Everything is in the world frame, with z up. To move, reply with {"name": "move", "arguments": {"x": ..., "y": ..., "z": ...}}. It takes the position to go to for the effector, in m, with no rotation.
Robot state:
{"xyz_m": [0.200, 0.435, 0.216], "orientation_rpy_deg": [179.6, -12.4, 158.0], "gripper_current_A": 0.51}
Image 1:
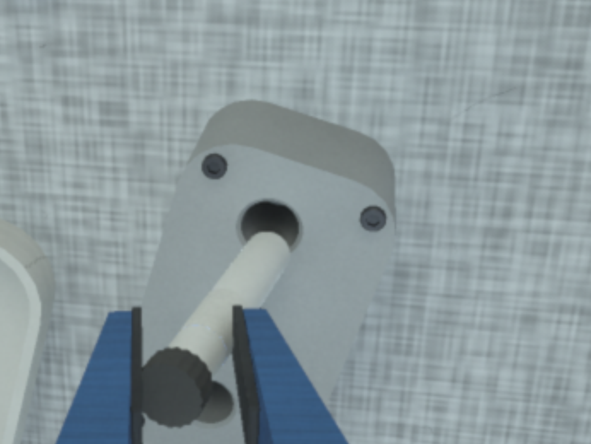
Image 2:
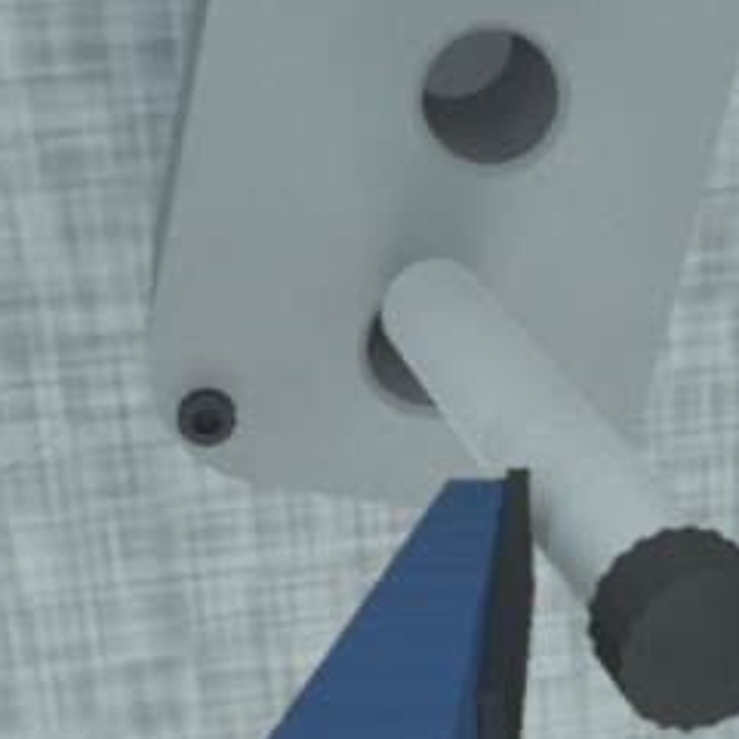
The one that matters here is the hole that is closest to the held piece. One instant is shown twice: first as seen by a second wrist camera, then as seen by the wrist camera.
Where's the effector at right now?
[0.200, 0.435, 0.216]
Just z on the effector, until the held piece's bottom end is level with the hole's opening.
{"name": "move", "arguments": {"x": 0.200, "y": 0.435, "z": 0.215}}
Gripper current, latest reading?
0.51 A
